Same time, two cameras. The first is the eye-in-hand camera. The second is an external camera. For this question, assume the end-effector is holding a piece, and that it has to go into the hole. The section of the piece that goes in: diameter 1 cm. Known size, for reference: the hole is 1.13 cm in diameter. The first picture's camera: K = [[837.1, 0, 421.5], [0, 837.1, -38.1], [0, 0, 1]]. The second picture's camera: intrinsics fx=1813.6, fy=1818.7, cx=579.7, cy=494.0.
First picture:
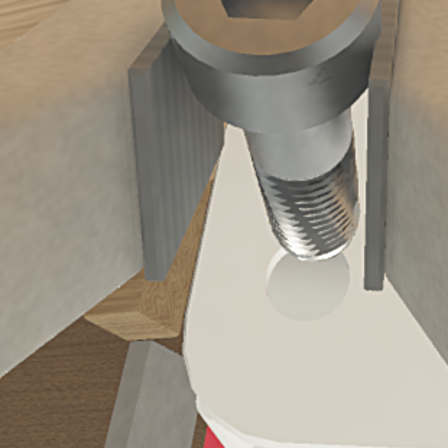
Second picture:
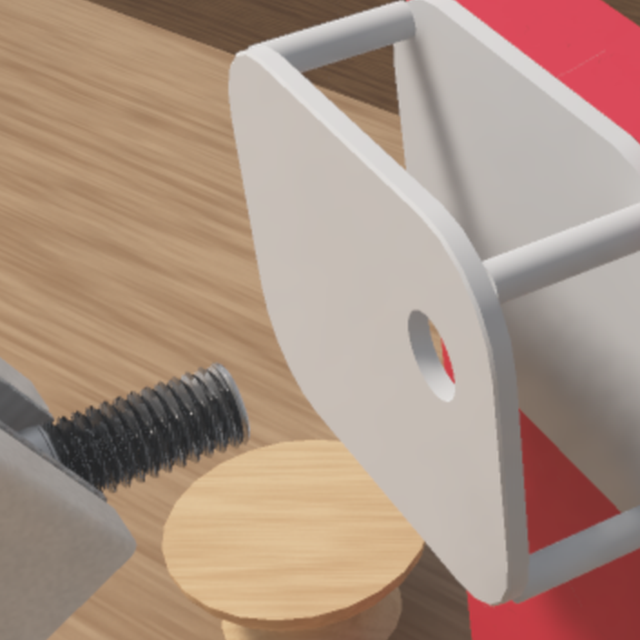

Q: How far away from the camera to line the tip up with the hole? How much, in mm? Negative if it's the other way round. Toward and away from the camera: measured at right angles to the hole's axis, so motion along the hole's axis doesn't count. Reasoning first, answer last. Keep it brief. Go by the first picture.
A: The first picture: tip at (316, 218), hole at (307, 277)
The second picture: tip at (232, 402), hole at (431, 355)
Let g be the gap along the axis, d the offset away from the first picture's camera, and s the offset to the right in the first picture
s ≈ 2.3 mm
In the first picture it looks 5.8 mm out along the axis: 0.35 g + 0.94 d - 0.03 s = 5.8
In the second picture it looks 22.5 mm out along the axis: 0.94 g + 0.13 d + 0.31 s = 22.5
Solving: g = 23.5 mm, d = -2.5 mm
So: 2.5

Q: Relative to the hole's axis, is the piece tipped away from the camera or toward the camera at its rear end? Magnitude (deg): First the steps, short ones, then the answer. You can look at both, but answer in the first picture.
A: If it were straight, the piece would be seen about 24° from end-on
It's seen about 22° from end-on
Its rear end leans 24 - 22 = 2° toward the camera, so its tip points away from the camera
So: 2° toward
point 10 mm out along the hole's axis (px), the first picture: (301, 249)
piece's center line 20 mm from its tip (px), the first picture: (300, 135)
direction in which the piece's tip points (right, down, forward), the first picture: [-0.03, 0.62, 0.78]
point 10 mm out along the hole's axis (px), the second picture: (354, 385)
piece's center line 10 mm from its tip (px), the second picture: (148, 433)
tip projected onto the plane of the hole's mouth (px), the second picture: (417, 331)
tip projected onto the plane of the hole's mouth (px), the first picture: (328, 291)

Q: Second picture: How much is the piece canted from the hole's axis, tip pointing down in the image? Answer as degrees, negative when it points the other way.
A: 1
